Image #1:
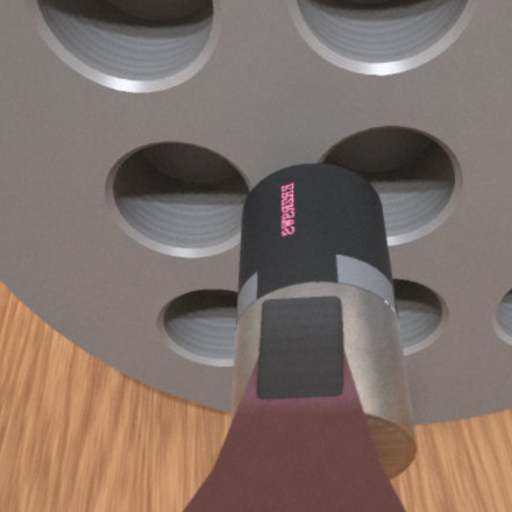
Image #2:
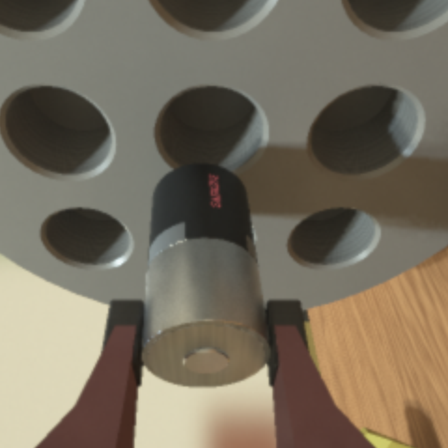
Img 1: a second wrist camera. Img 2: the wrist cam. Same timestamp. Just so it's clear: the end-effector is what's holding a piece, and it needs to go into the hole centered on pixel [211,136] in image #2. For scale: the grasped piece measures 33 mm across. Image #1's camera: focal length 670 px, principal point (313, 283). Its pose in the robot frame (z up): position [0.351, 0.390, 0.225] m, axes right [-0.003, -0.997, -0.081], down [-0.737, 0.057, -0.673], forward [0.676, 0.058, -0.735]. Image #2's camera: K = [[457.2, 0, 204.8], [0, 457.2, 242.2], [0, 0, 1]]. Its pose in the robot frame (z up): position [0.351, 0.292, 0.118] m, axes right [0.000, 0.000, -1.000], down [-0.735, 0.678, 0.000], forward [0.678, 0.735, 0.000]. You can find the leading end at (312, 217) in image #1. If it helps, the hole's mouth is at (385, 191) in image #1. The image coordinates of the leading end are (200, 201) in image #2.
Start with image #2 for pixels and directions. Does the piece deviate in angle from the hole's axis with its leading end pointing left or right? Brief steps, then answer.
Leading end at (200, 201)
50 mm back along its center line: (204, 322)
If it were straight, that would be at (198, 324)
The difference has a component of 6.4 px right
At about 3.68 px/mm, that's 6.4 / 3.68 = 1.7 mm
Its tail end leans asin(1.7 / 50) = 2° that way, so its leading end points left
Answer: Left
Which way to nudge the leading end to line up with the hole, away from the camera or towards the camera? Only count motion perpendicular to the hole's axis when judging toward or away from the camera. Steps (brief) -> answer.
Image #2: leading end at (200, 201), hole at (211, 136)
Image #1: leading end at (312, 217), hole at (385, 191)
Let g be the gap along the axis, d the offset away from image #2's camera, and s the offset to the right in image #2
s ≈ -3.9 mm
In image #2 it looks 21.7 mm out along the axis: 0.56 g + 0.83 d + 0.02 s = 21.7
In image #1 it looks 3.8 mm out along the axis: 0.64 g - 0.07 d + 0.76 s = 3.8
Solving: g = 12.5 mm, d = 17.8 mm
Answer: Towards
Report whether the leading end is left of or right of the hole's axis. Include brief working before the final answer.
Leading end at (200, 201), hole at (211, 136)
Gap along the axis ≈ 12.4 mm
Pushed straight in, it lands at (200, 178)
Its miss has a component of 11.2 px left
Scale that way ≈ 2.85 px/mm
Offset = 11.2 / 2.85 = 3.9 mm
Answer: Left
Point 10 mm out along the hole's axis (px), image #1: (388, 217)
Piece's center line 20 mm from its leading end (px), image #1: (315, 281)
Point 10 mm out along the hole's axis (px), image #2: (211, 154)
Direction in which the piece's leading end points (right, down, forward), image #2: [-0.03, -0.72, 0.70]
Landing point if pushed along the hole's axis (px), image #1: (312, 183)
